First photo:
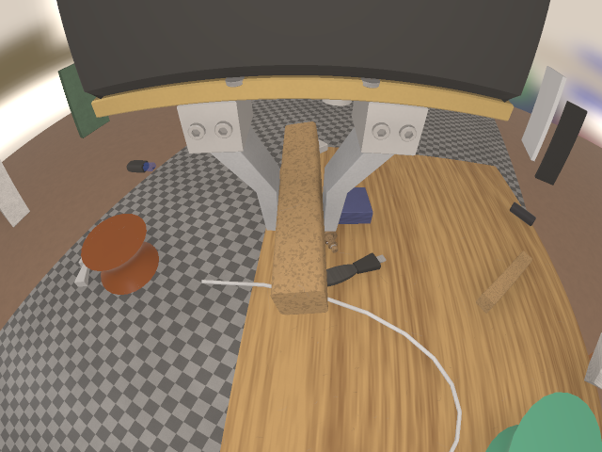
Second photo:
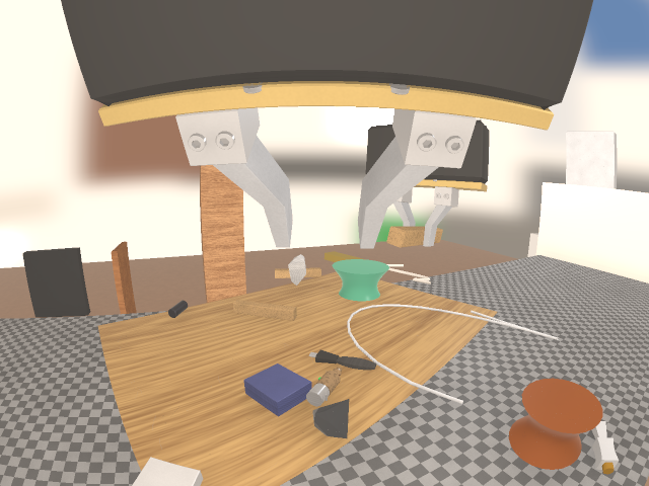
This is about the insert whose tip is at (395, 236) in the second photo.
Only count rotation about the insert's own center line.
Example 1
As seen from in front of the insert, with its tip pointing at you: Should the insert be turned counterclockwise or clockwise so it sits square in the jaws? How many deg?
Counterclockwise, 10°
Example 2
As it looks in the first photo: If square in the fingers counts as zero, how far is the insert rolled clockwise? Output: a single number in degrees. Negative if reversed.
-10
